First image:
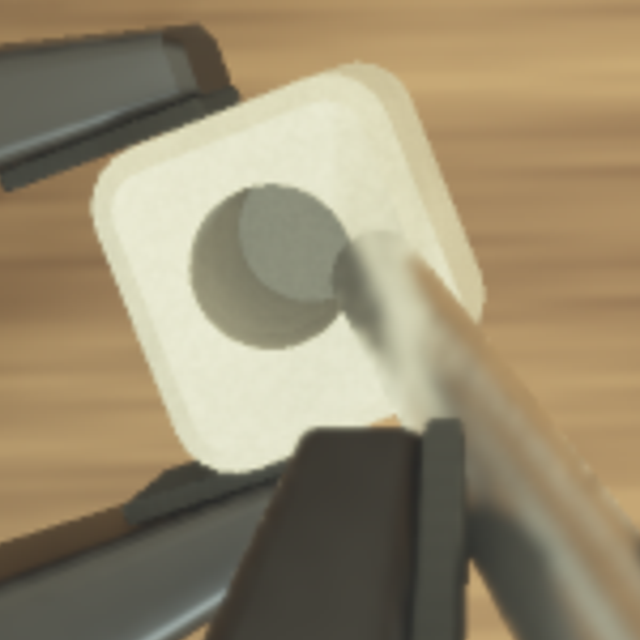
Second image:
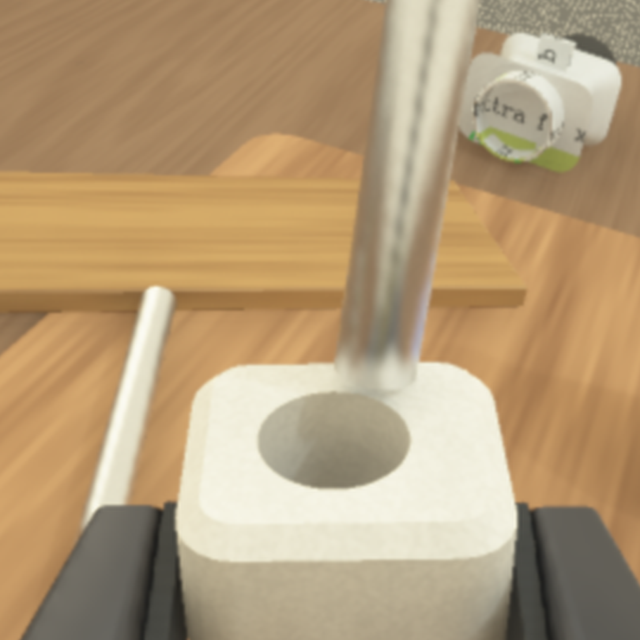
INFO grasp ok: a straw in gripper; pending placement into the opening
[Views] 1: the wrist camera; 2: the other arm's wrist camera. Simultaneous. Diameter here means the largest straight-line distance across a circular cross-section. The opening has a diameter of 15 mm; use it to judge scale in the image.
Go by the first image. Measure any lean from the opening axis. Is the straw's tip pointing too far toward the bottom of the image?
No
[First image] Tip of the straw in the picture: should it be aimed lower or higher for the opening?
lower
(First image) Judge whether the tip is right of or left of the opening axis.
Right
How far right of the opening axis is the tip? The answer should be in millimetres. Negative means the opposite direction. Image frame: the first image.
+9.9
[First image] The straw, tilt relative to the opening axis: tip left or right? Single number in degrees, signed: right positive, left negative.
-12.2
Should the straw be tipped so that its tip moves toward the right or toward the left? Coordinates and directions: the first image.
Its tip should move toward the right.
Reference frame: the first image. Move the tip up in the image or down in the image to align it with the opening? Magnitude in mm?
Up, 0.7 mm
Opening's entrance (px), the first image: (271, 266)
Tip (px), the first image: (379, 277)
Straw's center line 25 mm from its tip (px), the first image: (419, 340)
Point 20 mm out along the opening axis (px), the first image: (237, 299)
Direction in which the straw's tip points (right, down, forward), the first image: [-0.20, -0.06, 0.98]
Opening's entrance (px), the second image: (333, 438)
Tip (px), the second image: (375, 370)
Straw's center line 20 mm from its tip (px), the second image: (403, 186)
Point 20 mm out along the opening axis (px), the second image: (332, 261)
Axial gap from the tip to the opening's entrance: 1.6 mm
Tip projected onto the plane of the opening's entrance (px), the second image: (374, 382)
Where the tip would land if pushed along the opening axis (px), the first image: (380, 275)
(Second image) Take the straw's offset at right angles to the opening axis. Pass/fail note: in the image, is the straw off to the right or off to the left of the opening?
Off to the right
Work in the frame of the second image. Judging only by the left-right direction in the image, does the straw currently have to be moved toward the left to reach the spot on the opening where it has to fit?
Yes
